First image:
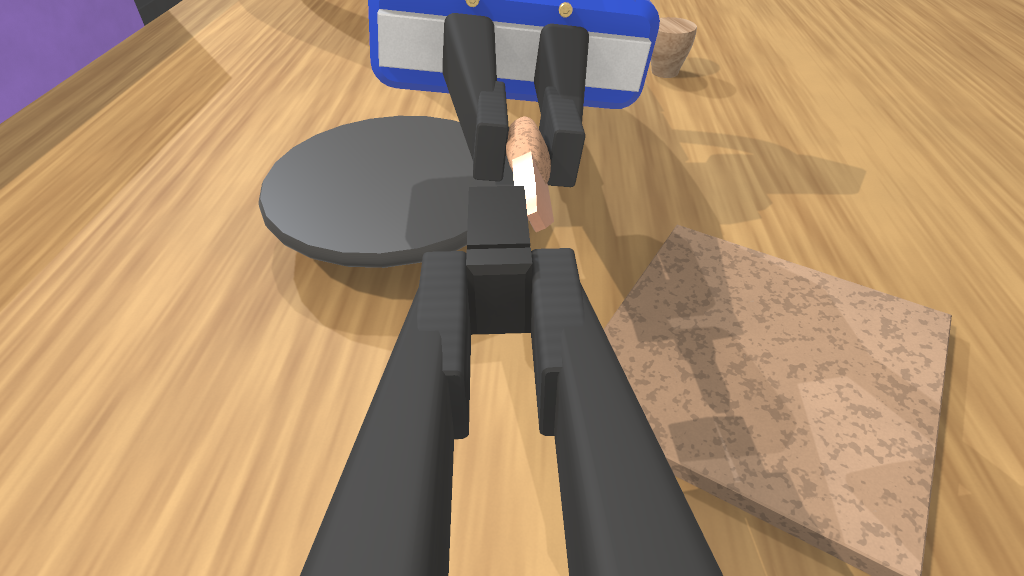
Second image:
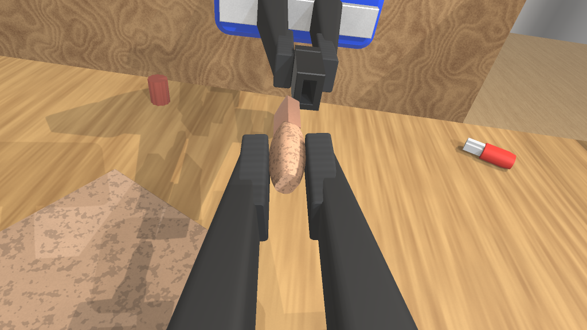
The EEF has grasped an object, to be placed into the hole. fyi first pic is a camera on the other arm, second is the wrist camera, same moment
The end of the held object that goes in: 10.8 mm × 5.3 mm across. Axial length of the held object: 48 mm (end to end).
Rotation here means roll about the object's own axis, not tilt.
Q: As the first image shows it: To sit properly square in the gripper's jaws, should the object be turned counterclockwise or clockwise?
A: clockwise
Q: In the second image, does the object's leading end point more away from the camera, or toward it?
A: away
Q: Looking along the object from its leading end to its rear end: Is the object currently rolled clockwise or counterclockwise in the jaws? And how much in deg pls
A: 32° counterclockwise
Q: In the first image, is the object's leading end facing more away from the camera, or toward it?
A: toward
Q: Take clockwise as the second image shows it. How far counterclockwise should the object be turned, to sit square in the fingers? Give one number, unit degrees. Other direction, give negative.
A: 32
